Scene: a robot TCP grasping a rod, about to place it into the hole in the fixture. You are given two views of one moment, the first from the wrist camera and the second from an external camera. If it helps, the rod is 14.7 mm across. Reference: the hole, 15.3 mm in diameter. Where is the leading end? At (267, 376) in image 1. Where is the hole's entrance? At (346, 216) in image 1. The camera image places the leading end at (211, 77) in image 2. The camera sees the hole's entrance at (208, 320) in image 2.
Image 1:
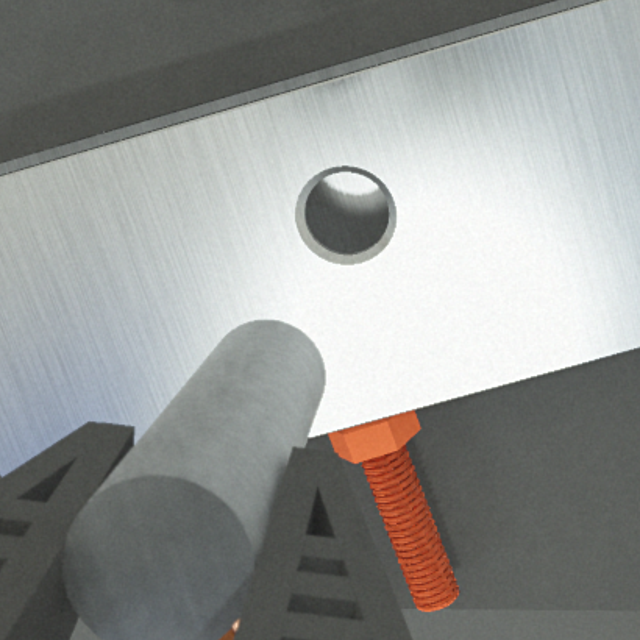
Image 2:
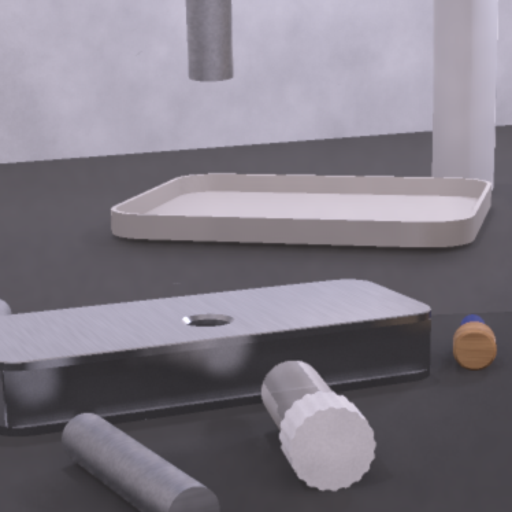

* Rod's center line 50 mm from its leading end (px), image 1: (201, 492)
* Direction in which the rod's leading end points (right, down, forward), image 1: [-0.03, -0.17, 0.99]
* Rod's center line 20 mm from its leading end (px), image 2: (209, 14)
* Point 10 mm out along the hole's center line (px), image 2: (207, 291)
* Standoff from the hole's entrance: 81.4 mm
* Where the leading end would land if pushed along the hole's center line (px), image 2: (217, 319)
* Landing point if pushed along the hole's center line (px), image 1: (328, 221)
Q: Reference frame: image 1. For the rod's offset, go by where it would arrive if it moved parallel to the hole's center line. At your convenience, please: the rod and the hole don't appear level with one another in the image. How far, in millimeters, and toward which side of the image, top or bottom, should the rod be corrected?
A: Toward the top, 0.9 mm
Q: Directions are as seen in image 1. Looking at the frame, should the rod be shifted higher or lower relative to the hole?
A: Higher
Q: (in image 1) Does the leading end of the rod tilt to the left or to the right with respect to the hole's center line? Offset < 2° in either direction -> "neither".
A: neither
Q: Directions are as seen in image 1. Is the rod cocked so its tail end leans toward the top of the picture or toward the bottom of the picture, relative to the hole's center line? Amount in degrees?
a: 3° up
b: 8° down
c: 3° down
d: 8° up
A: d
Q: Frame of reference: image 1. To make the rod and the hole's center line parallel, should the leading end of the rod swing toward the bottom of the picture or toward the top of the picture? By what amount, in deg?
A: Up, 8°
